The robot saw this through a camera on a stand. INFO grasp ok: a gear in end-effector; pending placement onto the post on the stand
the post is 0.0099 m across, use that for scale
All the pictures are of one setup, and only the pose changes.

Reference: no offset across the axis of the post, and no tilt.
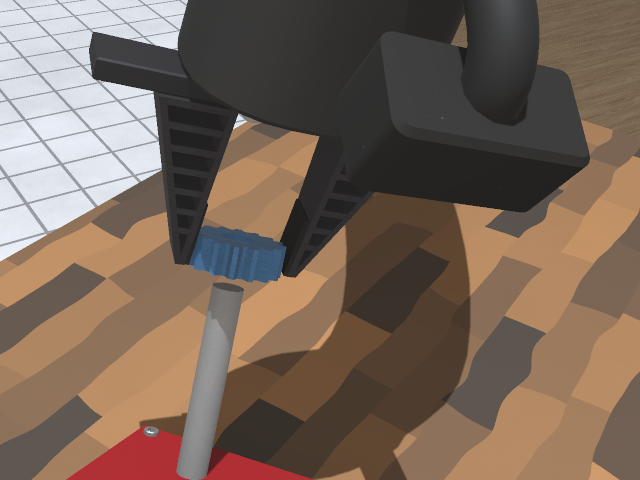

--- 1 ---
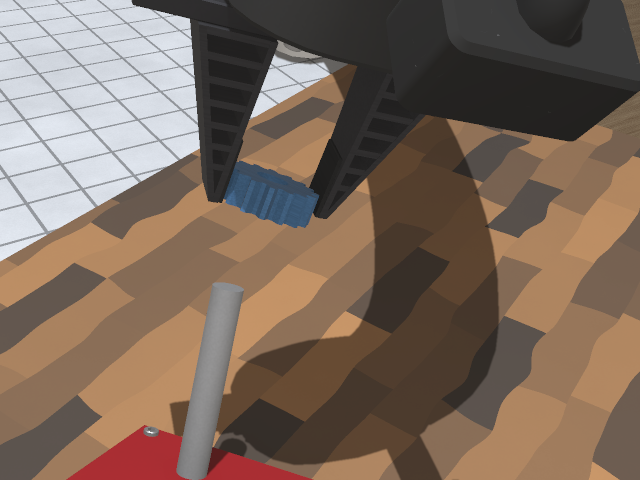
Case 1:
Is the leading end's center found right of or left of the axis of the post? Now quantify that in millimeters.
right, 5.3 mm

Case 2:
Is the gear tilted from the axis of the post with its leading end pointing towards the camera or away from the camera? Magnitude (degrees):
away, 4°

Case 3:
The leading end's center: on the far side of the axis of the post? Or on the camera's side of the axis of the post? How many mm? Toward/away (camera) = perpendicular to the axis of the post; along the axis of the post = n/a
far side, 1.0 mm

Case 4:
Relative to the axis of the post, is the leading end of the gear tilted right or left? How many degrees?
left, 9°
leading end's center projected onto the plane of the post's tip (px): x=245, y=289

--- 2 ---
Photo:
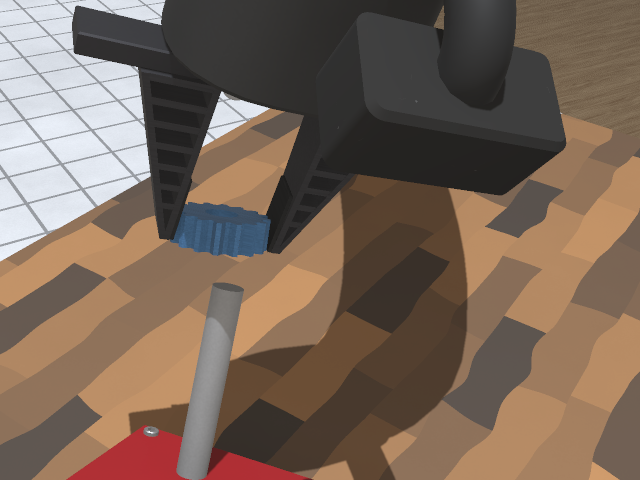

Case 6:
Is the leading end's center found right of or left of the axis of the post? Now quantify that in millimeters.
left, 5.7 mm

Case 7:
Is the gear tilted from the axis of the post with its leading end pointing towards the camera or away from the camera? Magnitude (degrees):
away, 2°

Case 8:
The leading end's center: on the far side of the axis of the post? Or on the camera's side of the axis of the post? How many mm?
far side, 2.9 mm

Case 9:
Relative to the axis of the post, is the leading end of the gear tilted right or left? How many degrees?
right, 3°
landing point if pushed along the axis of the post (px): x=210, y=281

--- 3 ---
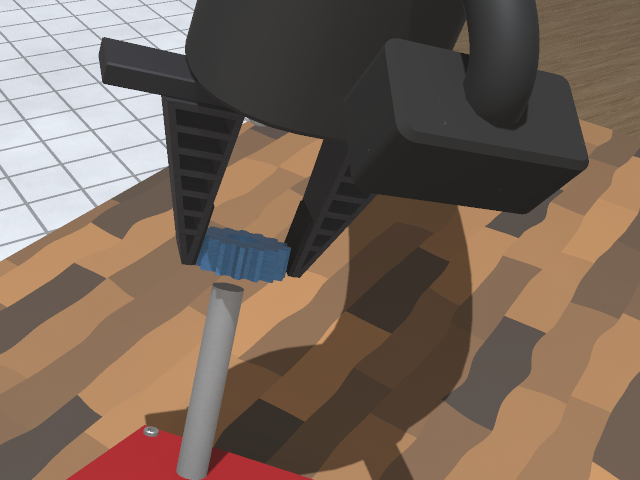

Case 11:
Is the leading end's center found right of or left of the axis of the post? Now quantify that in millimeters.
right, 1.7 mm

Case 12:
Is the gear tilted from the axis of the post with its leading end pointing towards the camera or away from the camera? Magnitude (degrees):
0°

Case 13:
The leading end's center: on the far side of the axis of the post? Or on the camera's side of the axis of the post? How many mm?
far side, 4.4 mm

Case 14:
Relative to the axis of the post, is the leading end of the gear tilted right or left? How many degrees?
0°
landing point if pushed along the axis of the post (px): x=234, y=284

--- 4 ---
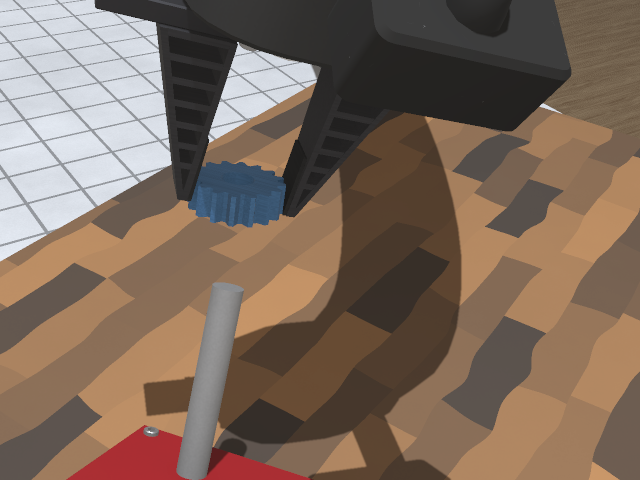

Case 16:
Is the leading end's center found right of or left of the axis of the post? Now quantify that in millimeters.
left, 2.8 mm

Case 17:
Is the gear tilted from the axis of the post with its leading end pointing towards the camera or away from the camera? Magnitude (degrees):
away, 15°

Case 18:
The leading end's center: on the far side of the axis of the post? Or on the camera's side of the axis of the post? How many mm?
far side, 11.0 mm

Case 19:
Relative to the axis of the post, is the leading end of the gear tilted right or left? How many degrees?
right, 4°
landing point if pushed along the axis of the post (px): x=221, y=277

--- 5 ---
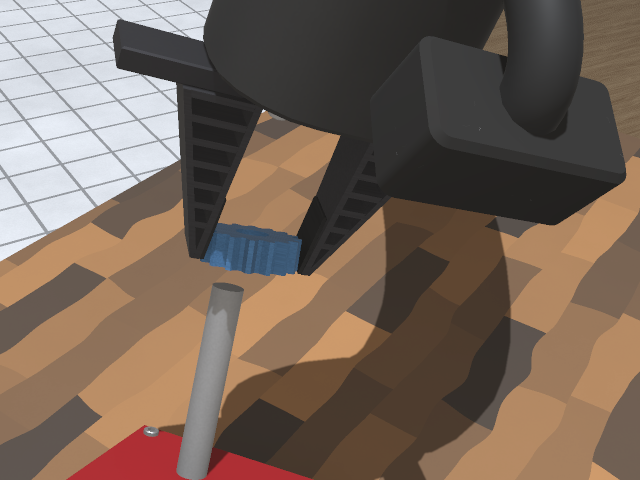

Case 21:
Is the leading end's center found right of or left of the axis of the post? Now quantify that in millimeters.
right, 4.5 mm

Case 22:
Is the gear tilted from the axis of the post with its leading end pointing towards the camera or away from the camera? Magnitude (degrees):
towards, 1°

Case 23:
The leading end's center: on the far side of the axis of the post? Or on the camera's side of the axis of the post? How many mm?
camera's side, 3.8 mm

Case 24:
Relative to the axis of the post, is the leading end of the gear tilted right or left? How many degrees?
right, 3°
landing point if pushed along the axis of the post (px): x=242, y=292

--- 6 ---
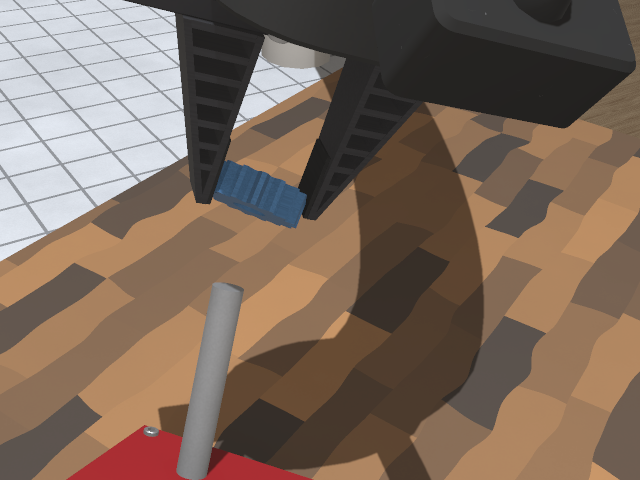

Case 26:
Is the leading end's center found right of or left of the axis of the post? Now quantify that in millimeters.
right, 1.6 mm

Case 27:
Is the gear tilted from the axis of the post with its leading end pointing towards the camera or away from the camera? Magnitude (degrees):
towards, 15°

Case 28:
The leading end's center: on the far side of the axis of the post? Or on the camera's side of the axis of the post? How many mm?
camera's side, 5.0 mm

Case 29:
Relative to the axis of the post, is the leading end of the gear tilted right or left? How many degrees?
left, 11°
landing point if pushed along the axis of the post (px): x=232, y=291
